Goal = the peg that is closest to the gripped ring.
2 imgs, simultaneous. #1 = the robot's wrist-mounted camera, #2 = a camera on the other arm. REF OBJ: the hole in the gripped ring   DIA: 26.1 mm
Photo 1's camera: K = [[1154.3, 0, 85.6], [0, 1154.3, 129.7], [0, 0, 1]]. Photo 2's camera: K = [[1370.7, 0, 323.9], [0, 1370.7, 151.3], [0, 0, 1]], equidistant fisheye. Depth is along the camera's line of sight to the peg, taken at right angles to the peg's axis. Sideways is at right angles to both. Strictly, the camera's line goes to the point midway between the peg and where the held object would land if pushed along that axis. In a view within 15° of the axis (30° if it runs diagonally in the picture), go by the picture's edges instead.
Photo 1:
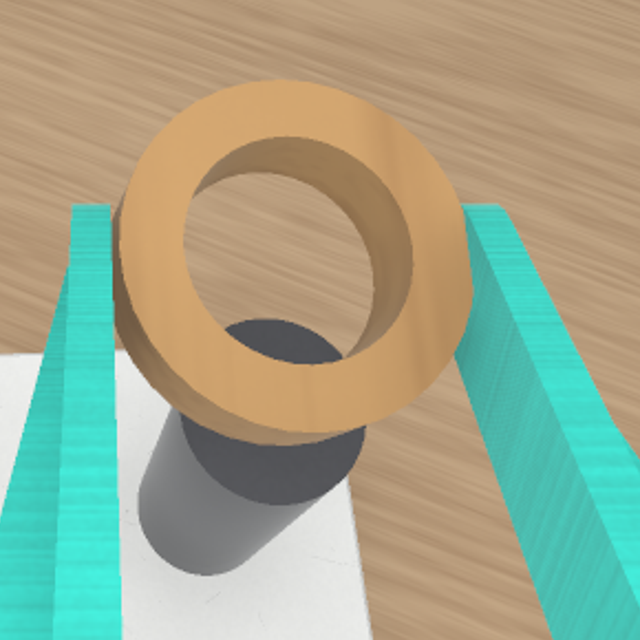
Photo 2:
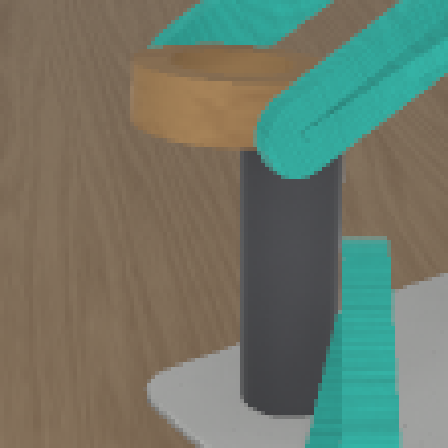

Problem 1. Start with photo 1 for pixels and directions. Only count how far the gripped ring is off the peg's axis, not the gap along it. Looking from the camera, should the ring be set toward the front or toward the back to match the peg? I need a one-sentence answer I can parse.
It should be set toward the front.
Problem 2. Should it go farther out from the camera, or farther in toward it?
Farther in toward the camera, 13 mm.
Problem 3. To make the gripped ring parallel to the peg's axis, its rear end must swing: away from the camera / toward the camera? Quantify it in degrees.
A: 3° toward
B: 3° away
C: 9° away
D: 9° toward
B
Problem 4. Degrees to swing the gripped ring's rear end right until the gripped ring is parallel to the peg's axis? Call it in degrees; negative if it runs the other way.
-7
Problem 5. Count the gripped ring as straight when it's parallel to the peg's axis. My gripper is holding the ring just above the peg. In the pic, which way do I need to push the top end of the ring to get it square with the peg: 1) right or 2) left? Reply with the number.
2
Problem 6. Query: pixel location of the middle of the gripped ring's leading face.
[269, 274]
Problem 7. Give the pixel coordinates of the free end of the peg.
[272, 408]
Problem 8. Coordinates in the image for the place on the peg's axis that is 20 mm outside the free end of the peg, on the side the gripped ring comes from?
[308, 359]
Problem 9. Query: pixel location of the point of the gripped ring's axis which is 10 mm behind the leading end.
[292, 253]
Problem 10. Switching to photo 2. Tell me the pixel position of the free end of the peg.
[291, 127]
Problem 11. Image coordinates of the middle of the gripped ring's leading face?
[229, 124]
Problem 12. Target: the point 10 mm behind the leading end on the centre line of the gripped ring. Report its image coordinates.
[231, 75]
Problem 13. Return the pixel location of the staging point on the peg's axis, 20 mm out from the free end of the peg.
[293, 36]
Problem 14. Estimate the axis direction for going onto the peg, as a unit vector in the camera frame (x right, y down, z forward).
[-0.02, 0.93, 0.37]
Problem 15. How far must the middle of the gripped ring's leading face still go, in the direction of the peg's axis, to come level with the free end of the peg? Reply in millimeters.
4 mm
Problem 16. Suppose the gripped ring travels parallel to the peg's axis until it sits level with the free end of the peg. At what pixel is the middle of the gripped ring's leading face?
[229, 141]
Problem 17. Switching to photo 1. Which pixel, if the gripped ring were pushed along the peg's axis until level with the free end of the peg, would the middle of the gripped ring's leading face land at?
[263, 285]
